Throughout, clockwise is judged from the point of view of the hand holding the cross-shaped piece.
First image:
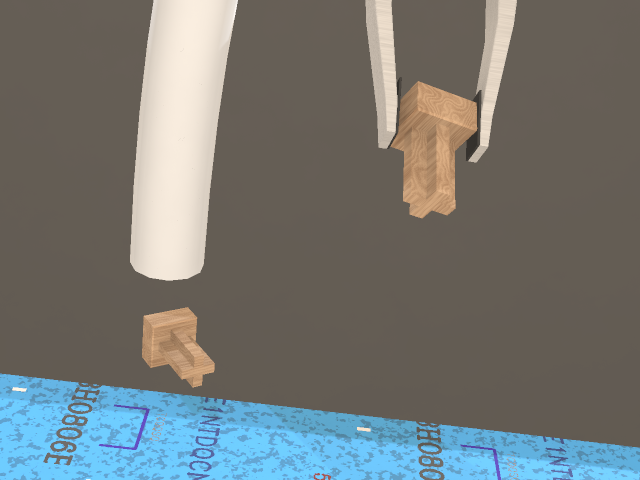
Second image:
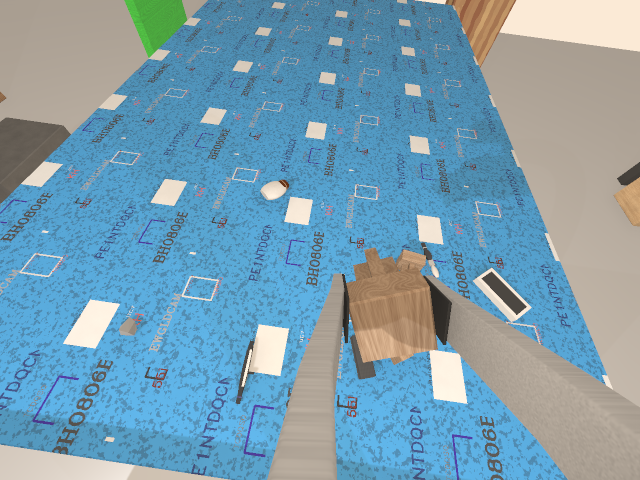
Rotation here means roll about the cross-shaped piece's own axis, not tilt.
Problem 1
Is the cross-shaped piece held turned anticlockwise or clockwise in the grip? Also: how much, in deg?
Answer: anticlockwise, 16°
